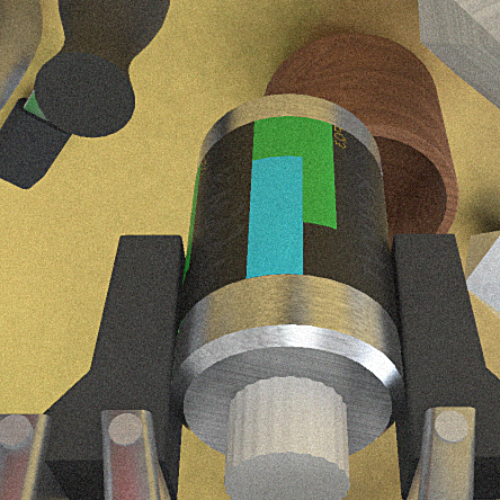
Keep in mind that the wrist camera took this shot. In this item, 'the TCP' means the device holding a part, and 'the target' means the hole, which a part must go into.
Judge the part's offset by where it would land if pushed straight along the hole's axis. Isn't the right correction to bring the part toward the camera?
No
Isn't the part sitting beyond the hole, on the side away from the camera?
No
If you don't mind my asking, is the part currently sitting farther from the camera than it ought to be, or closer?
closer
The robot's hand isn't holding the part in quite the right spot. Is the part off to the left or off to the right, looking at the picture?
It's off to the left.
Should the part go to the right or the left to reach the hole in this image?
The right
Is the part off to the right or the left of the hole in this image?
The left
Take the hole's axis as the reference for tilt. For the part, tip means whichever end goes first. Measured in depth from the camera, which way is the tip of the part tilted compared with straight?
Toward the camera
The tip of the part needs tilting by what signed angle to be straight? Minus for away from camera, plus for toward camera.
-2°
